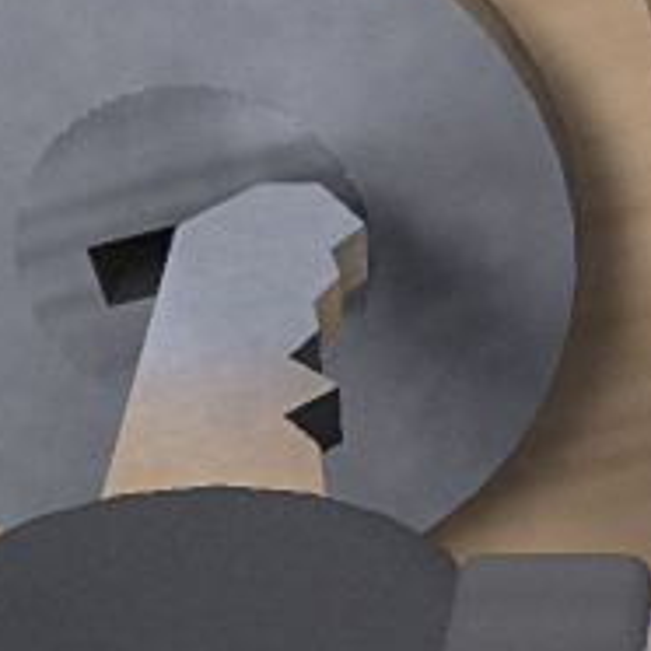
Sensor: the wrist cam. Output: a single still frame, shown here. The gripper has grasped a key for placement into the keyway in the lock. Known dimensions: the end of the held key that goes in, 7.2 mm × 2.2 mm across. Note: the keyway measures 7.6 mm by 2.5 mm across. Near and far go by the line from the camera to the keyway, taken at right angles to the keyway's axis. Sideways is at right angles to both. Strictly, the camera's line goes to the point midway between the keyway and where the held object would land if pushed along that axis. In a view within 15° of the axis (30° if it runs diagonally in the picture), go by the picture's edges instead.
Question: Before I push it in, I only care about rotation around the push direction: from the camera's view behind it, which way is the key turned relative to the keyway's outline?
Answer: Clockwise

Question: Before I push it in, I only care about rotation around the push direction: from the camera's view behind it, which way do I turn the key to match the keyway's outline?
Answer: Counterclockwise

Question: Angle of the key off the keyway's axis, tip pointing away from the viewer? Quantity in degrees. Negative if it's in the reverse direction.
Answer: -4

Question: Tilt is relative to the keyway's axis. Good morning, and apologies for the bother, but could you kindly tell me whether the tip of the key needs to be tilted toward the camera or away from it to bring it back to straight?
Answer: Away

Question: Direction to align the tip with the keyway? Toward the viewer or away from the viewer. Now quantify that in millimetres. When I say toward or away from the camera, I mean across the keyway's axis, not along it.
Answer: away, 3.6 mm

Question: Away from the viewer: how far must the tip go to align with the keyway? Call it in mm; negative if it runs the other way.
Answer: 3.6

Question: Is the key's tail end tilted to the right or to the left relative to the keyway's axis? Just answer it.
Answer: right

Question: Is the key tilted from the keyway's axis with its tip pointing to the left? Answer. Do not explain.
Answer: yes
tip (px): x=290, y=210
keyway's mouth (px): x=194, y=252
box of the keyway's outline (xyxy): [85, 196, 302, 307]
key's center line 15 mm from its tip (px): x=241, y=436
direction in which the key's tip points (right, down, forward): [-0.01, -0.39, 0.92]
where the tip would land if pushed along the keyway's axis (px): x=296, y=194
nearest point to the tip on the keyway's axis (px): x=187, y=269
